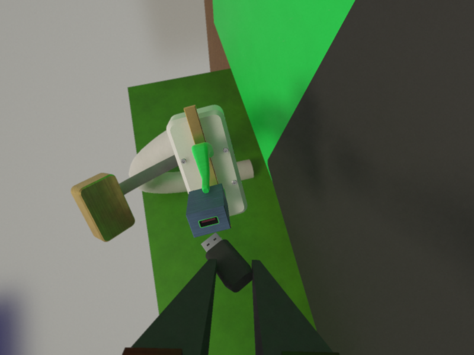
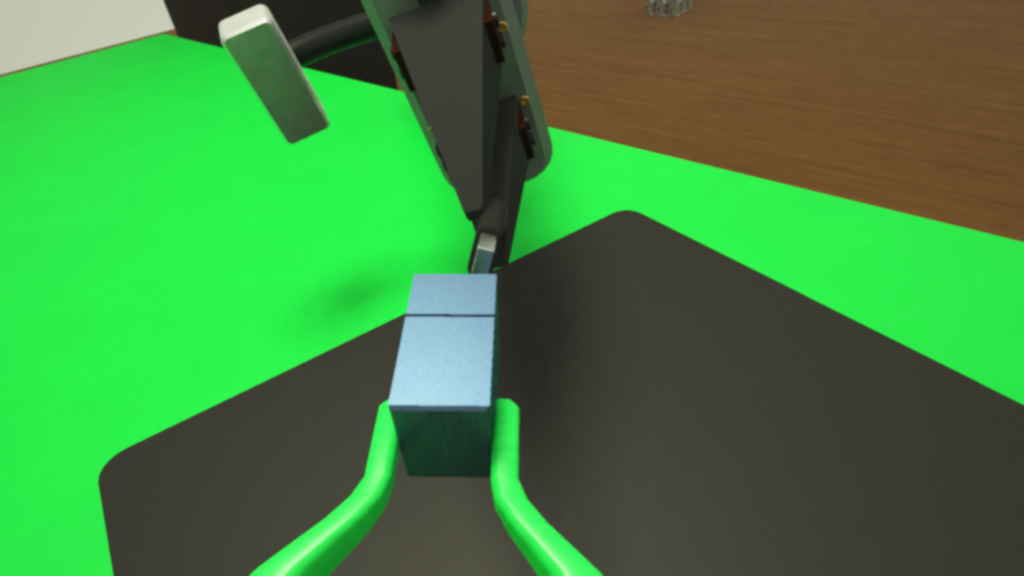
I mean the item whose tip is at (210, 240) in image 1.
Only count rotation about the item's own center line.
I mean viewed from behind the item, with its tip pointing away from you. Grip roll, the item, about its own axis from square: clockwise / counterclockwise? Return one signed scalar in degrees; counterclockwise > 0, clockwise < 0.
32
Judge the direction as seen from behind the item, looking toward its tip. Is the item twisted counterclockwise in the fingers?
yes
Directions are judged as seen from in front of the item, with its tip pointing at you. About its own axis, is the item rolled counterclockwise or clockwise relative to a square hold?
clockwise
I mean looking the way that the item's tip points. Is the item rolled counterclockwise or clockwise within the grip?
counterclockwise
